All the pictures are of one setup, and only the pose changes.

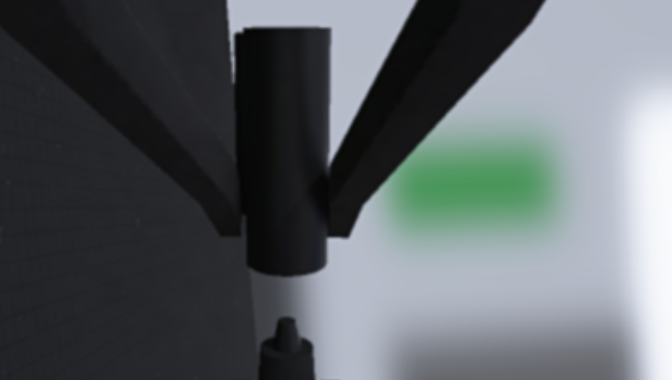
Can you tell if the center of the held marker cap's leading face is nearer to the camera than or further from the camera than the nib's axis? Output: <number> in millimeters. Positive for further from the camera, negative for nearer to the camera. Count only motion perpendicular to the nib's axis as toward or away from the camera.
0.0
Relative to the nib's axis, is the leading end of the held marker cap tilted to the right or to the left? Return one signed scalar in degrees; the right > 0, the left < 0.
0.0
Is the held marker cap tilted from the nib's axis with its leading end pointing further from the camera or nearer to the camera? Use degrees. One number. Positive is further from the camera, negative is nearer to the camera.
0.0
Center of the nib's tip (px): (286, 320)
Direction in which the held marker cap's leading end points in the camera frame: [0.00, 0.88, 0.47]

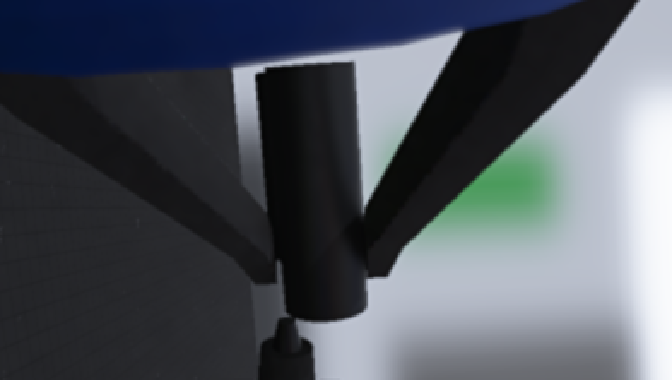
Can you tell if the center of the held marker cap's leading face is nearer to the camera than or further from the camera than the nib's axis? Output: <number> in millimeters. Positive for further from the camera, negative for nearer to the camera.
-8.5
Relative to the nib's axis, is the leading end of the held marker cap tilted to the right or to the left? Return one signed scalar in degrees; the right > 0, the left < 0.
4.7
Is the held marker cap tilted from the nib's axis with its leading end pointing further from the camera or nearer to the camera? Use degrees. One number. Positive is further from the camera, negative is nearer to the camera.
-3.0
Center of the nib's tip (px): (286, 320)
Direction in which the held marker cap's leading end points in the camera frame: [0.08, 0.91, 0.42]

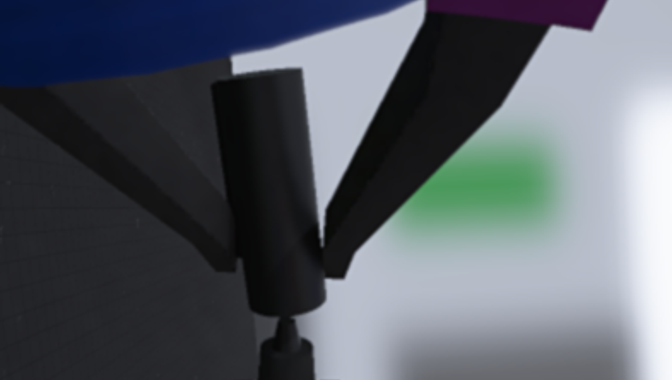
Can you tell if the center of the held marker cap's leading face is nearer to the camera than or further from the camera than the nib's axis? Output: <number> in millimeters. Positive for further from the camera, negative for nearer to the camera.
-0.1
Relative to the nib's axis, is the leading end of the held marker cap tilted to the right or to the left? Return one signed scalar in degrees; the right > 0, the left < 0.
6.6
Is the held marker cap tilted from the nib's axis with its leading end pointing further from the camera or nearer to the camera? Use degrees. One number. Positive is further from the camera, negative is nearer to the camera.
-0.5
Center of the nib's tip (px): (286, 320)
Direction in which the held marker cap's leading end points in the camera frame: [0.11, 0.88, 0.45]
